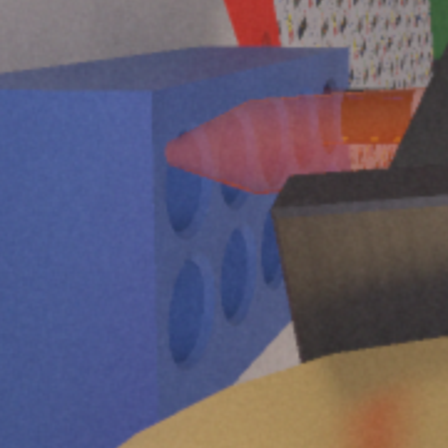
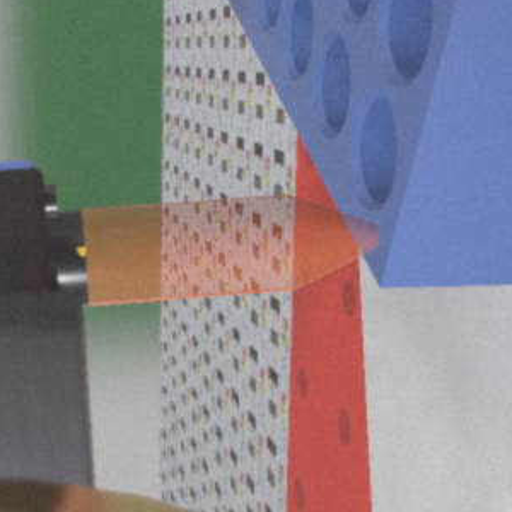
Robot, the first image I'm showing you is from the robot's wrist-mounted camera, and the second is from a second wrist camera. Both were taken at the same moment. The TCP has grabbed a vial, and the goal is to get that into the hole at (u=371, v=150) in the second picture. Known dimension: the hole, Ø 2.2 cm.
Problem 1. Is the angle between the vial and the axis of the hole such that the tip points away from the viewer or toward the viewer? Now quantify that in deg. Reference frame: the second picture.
Toward, 3.6°
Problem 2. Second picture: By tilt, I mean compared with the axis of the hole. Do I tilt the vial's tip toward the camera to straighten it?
No.
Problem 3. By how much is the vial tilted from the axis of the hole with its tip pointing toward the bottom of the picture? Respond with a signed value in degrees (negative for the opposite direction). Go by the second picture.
-3.4
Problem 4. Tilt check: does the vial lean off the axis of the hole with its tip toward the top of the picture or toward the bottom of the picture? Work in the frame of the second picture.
Up
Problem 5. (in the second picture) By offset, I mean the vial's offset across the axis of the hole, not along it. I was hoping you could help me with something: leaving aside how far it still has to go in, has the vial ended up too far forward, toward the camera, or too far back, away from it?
forward
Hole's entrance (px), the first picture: (190, 181)
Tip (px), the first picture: (170, 153)
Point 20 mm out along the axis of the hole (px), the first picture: (281, 182)
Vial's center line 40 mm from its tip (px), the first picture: (368, 138)
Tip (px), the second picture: (375, 235)
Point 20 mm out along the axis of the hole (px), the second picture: (277, 151)
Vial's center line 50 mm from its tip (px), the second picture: (124, 254)
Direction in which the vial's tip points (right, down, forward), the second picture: [1.00, -0.08, 0.00]
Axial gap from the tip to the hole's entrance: 3 mm
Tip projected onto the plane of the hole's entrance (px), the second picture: (391, 235)
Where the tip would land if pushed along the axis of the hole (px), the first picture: (155, 153)
